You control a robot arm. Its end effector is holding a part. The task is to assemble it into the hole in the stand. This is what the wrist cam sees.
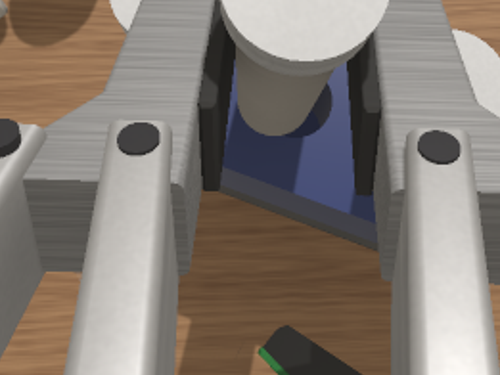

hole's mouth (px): [295, 100]
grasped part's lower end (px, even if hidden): [274, 98]
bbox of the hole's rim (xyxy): [257, 63, 332, 137]
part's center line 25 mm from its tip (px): [278, 80]
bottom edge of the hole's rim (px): [295, 137]
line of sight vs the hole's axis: 12°
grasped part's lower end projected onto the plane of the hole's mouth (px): [274, 101]
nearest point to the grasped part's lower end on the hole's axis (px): [295, 97]

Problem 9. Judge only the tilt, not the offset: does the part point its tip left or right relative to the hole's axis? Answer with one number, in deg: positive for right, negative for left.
-1

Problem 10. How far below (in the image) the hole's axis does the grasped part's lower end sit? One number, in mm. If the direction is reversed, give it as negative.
0.4

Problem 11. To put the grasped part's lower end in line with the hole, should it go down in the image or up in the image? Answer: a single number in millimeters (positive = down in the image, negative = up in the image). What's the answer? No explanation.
-0.4

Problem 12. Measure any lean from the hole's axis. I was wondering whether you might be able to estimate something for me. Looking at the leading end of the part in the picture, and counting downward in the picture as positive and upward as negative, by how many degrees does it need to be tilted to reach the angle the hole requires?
+3°

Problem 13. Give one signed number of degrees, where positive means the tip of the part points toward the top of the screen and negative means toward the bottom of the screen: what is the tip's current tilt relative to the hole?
3

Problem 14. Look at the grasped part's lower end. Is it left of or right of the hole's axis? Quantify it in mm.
4.9 mm left

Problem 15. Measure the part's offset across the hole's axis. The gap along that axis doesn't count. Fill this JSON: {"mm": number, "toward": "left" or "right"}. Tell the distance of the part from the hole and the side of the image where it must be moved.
{"mm": 4.9, "toward": "right"}
